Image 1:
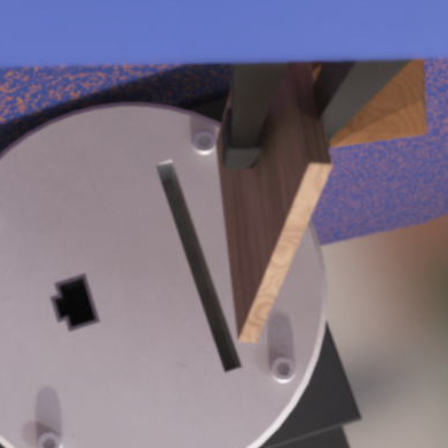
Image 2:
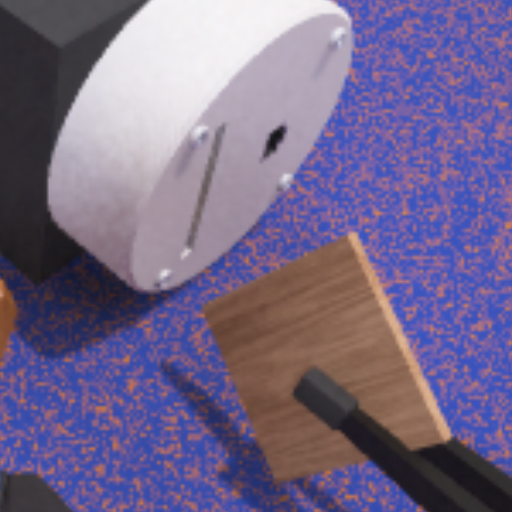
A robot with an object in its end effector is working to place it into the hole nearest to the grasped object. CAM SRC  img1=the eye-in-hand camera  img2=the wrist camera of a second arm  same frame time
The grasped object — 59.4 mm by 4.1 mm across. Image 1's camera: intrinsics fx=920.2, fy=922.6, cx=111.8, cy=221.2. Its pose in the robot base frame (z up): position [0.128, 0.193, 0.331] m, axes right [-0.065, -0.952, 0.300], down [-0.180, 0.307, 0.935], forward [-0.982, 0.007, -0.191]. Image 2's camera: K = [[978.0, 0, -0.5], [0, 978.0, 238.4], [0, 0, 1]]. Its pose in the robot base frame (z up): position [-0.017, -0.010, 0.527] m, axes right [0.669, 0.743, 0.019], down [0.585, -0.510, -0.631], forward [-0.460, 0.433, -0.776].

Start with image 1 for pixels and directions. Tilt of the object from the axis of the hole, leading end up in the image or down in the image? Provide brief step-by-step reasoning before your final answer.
Leading end at (234, 235)
50 mm back along its center line: (286, 79)
If it were straight, that would be at (251, 190)
The difference has a component of 119.8 px up in the image
At about 5.06 px/mm, that's 119.8 / 5.06 = 23.7 mm
Its tail end leans asin(23.7 / 50) = 28° that way, so its leading end points down in the image
Answer: down

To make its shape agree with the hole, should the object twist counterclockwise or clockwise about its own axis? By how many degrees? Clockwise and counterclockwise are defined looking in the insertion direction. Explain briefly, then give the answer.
Across its leading end, its midline runs from (225, 234) to (242, 235)
Matched to the hole, that would run from (226, 237) to (241, 233)
So it's rolled about 17° clockwise
Answer: counterclockwise, 17°

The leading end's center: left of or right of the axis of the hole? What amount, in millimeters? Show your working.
Leading end at (234, 235), hole at (197, 263)
Gap along the axis ≈ 33.1 mm
Pushed straight in, it lands at (226, 255)
Its miss has a component of 28.6 px right
Scale that way ≈ 3.66 px/mm
Offset = 28.6 / 3.66 = 7.8 mm
Answer: right, 7.8 mm

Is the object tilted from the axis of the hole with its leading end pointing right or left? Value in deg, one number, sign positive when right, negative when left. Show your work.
Leading end at (234, 235)
50 mm back along its center line: (286, 79)
If it were straight, that would be at (251, 190)
The difference has a component of 42.2 px right
At about 5.27 px/mm, that's 42.2 / 5.27 = 8.0 mm
Its tail end leans asin(8.0 / 50) = 9° that way, so its leading end points left
Answer: -9

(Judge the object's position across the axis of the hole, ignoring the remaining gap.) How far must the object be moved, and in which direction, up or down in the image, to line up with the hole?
2.2 mm down

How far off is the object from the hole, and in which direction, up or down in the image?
2.2 mm up
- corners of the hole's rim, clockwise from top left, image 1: (155, 164), (171, 159), (242, 366), (224, 372)
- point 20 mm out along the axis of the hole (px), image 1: (199, 252)
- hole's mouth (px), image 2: (203, 194)
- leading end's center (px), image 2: (271, 271)
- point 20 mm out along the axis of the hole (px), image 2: (253, 231)
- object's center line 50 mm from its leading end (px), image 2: (345, 434)
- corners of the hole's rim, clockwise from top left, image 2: (216, 128), (227, 120), (191, 250), (182, 258)
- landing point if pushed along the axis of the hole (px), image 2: (186, 207)
